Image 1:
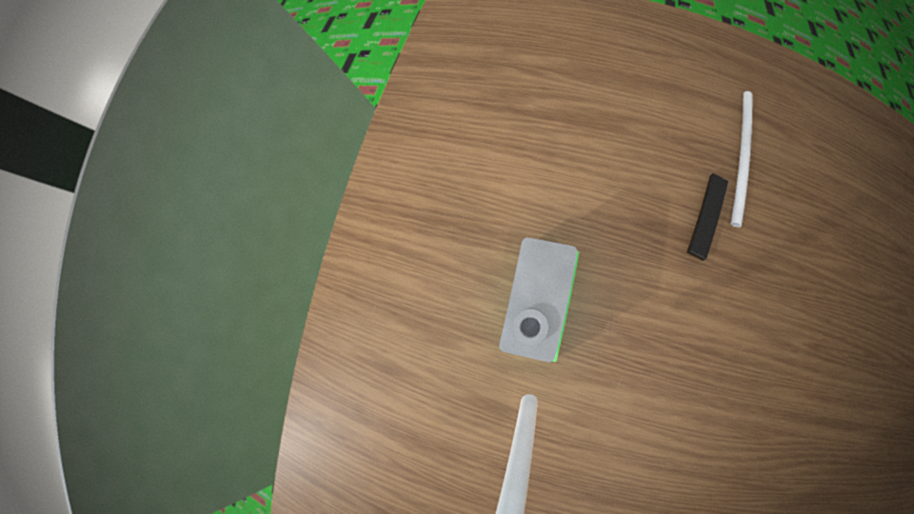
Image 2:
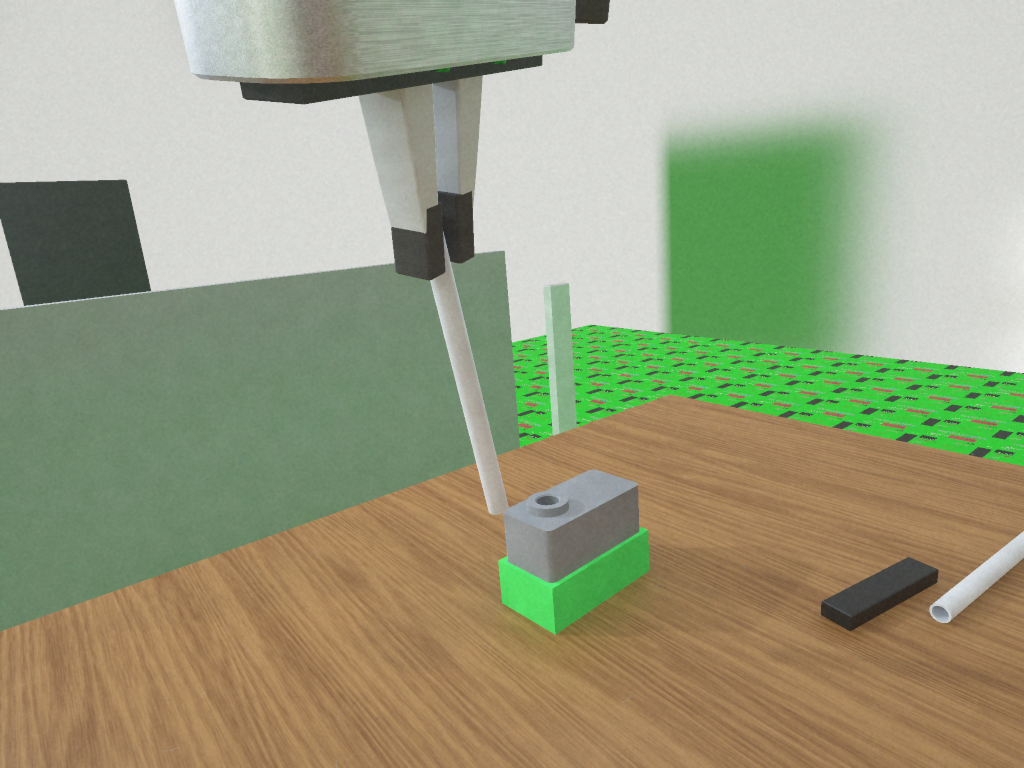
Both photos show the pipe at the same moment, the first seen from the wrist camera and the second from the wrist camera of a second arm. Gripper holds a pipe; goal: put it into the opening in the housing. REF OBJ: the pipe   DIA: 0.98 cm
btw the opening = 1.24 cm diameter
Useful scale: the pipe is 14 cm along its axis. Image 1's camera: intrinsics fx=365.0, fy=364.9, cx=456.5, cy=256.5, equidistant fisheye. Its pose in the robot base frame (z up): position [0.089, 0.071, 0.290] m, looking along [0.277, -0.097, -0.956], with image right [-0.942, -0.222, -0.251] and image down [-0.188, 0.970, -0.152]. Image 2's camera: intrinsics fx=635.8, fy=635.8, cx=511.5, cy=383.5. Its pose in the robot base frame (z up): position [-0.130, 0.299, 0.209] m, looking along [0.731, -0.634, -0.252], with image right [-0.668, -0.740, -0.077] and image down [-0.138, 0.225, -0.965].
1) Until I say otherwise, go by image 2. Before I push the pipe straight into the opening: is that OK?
Not yet. Swing the pipe's tail end 7° to the right and 10° away from the viewer, pivoting on its tip. Move the pipe 25.2 mm to the right and 36.0 mm away from the viewer. Then push it straight in.
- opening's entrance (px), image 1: (530, 327)
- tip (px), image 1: (529, 401)
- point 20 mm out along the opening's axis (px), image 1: (528, 328)
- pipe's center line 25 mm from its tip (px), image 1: (526, 421)
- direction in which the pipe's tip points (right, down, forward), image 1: [0.24, -0.05, 0.97]
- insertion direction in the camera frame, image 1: [0.25, 0.15, 0.96]
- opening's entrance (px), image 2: (547, 499)
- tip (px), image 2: (498, 508)
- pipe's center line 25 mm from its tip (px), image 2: (487, 464)
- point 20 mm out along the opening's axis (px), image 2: (545, 465)
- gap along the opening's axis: 14.2 mm
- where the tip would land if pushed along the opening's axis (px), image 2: (500, 535)
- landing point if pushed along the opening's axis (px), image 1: (530, 396)
